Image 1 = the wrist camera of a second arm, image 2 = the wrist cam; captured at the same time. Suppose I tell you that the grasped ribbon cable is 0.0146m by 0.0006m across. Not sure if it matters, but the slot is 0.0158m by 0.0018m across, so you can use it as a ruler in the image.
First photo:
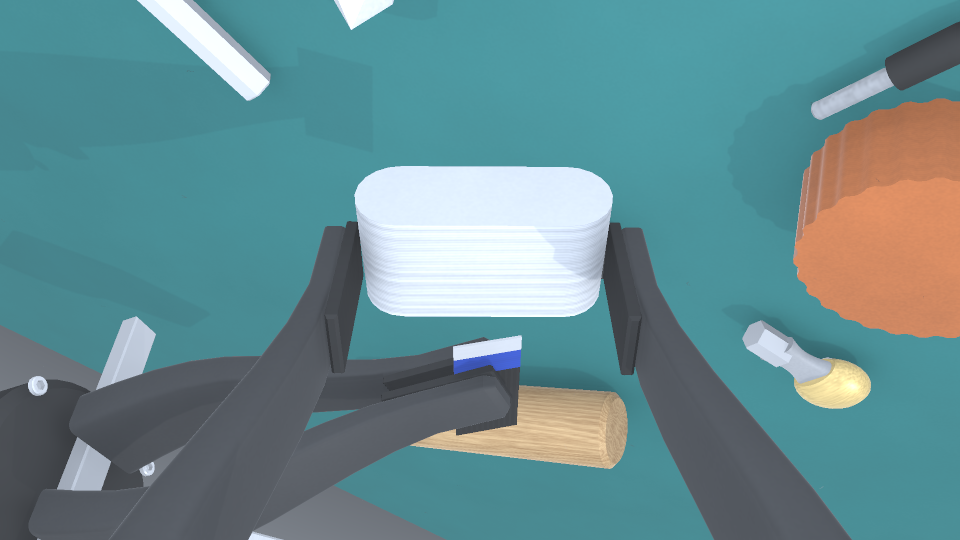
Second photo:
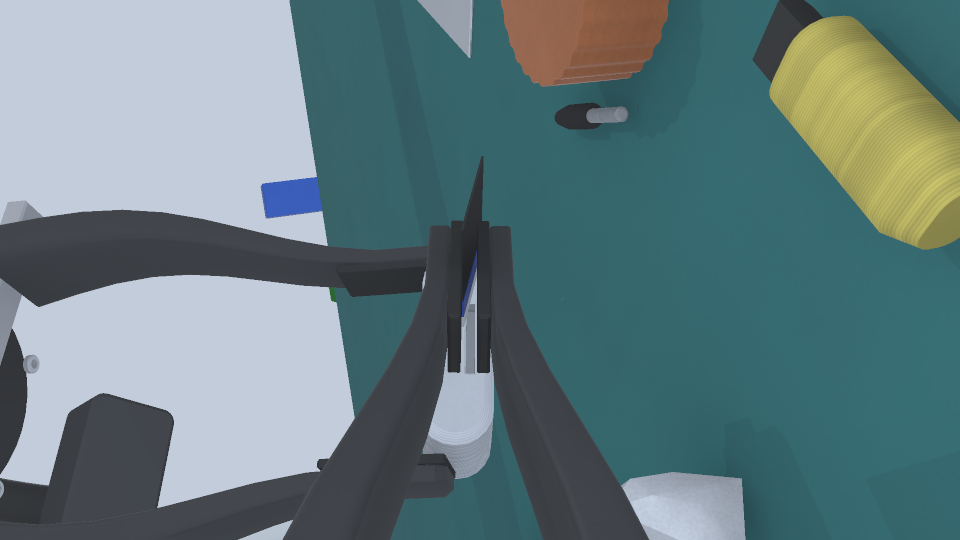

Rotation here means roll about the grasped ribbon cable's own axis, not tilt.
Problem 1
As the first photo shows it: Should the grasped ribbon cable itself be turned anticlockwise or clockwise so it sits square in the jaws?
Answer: clockwise
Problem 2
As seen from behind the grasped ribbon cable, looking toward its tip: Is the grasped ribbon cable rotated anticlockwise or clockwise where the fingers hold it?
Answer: clockwise
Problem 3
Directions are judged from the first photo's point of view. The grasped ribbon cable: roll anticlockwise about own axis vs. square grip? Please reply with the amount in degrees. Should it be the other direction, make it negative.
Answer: 12
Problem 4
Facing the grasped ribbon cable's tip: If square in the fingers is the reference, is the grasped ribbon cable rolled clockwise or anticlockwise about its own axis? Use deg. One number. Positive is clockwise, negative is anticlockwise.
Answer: -12
